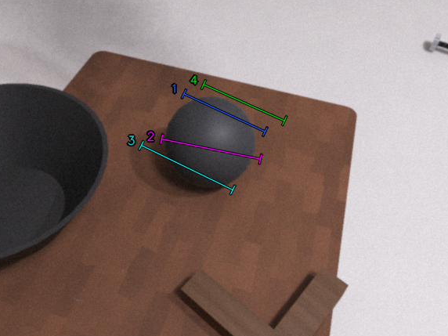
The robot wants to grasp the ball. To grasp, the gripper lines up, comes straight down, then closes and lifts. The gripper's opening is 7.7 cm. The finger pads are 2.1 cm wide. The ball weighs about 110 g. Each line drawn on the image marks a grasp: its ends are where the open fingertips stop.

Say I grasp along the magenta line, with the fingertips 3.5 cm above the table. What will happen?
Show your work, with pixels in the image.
Open fingertips: (161, 139) and (260, 159)
Way in: clear.
The fingers overlap it by 3.5 cm from their tips.
Width at the pads: 6.9 cm
Once gripped, the pads press on it head-on.
Weight: about 110 g
Center of mass: (209, 141), 0.7 cm horizontally from the middle of where it's gripped
The pads can hold that.
Answer: It's held firmly, and lifts cleanly.
